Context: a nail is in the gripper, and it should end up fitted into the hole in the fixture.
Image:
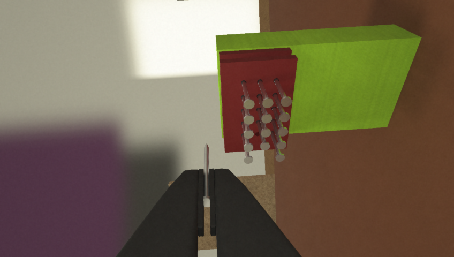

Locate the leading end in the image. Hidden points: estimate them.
(206, 143)

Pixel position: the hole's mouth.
(257, 134)

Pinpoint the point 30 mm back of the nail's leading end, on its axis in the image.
(206, 199)

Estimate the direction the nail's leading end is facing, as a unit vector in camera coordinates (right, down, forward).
[-0.05, -0.60, 0.80]

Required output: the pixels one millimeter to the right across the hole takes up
1.8

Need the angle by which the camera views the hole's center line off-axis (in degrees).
38°

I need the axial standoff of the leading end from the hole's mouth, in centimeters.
2.9 cm

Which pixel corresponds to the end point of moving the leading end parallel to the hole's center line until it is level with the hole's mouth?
(206, 108)

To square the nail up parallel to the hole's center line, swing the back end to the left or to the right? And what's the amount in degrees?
0°

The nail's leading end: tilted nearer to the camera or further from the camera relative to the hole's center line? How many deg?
Nearer, 1°

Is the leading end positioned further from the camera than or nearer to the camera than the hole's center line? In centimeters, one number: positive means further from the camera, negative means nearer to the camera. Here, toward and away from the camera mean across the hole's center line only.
-2.2

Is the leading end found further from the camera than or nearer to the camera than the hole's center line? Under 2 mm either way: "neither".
Nearer

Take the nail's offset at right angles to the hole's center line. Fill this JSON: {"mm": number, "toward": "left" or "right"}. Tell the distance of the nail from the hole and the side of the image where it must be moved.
{"mm": 25, "toward": "right"}

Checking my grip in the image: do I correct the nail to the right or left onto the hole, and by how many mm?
Right, 25 mm

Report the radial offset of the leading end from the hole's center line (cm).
3.3 cm
